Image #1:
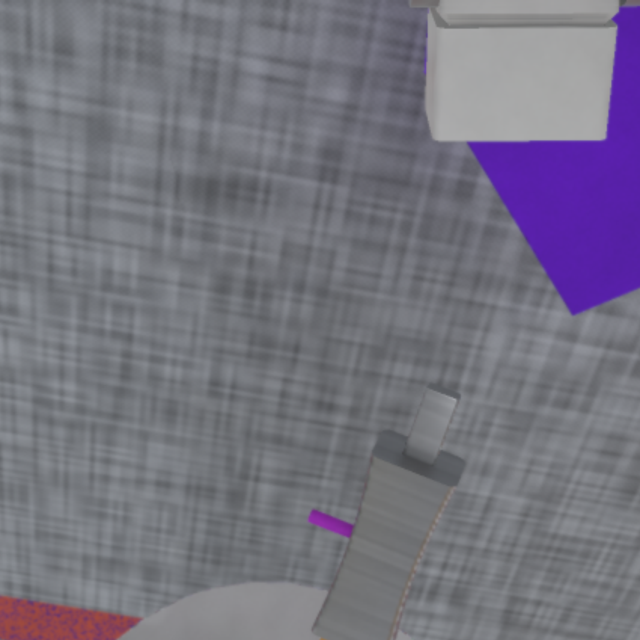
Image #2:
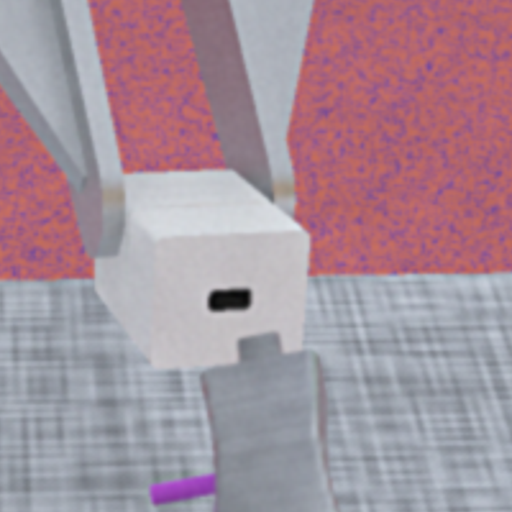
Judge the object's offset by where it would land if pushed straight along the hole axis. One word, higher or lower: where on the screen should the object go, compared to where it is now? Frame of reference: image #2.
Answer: lower

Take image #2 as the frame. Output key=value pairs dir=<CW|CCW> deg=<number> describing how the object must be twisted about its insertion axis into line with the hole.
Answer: dir=CW deg=16

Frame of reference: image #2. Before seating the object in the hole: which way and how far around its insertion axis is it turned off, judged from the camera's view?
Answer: counterclockwise 16°

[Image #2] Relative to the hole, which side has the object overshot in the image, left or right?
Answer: Left

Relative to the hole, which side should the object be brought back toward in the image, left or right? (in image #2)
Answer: Right

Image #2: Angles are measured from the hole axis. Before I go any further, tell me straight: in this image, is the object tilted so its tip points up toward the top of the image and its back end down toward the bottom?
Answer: Yes

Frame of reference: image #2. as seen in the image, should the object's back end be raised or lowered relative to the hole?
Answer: it should be raised.

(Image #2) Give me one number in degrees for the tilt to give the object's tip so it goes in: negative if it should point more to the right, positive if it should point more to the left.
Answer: +15°
